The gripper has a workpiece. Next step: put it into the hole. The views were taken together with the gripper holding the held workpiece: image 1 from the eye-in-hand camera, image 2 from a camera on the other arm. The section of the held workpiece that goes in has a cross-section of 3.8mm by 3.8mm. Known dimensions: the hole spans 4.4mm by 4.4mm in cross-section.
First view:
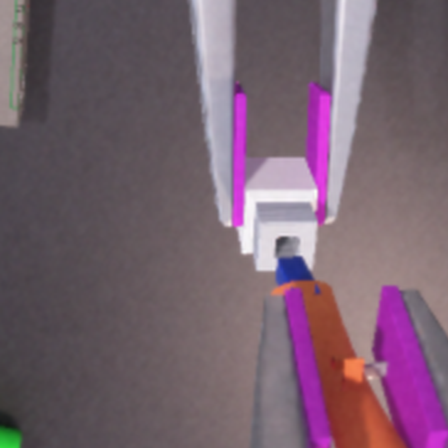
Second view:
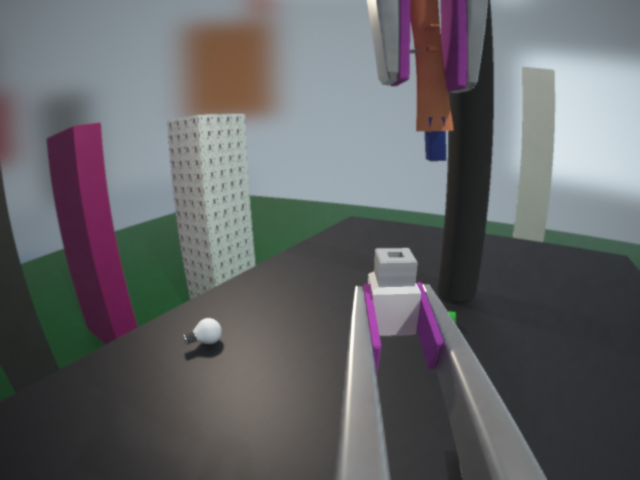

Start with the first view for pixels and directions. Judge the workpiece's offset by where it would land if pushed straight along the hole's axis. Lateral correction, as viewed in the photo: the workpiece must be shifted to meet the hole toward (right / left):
Right

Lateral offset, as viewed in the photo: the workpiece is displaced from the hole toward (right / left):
Left

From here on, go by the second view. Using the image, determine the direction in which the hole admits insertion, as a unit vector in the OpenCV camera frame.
[0.02, 0.94, 0.33]

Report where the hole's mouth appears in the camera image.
[395, 254]

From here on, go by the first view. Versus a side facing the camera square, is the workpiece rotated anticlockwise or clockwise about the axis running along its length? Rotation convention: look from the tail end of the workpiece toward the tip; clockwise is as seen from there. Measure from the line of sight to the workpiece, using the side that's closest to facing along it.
Clockwise

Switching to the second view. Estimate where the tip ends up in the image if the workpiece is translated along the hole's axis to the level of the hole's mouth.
[427, 275]

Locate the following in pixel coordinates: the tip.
[435, 160]

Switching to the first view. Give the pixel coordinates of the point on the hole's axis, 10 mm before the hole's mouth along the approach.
[296, 279]

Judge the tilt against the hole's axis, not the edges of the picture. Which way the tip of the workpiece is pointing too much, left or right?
It points too much to the left.

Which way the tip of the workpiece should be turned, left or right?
It should be turned to the right.

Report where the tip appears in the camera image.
[289, 268]

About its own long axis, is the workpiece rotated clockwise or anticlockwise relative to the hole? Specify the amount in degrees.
Unclear from this view: somewhere between 20 deg clockwise and 9 deg anticlockwise. A closer look or another angle would help.

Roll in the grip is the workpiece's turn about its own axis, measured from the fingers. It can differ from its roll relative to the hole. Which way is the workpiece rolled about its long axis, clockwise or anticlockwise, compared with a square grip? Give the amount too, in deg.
Hard to tell from this view: somewhere between 19 deg clockwise and 11 deg anticlockwise. A closer look or another angle would help.

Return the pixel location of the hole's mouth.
[287, 247]

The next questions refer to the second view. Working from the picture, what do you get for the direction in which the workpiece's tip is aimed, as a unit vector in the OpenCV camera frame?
[0.10, 0.93, 0.36]

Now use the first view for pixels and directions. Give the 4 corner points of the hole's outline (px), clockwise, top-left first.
[276, 237], [300, 236], [298, 257], [274, 258]

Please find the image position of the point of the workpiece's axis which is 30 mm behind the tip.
[353, 410]

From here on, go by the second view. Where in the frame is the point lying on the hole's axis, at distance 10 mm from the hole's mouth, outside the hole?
[397, 219]

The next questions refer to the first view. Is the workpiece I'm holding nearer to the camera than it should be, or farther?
It's nearer than it should be.

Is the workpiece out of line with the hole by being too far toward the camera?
Yes

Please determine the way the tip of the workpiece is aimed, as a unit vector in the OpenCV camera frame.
[-0.11, -0.42, 0.90]

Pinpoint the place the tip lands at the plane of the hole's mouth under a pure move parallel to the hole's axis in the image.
[262, 176]

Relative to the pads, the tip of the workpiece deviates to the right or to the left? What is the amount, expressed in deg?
Left, 7 deg

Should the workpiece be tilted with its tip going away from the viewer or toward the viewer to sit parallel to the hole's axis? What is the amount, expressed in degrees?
0 deg

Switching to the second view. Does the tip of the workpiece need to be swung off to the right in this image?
No.
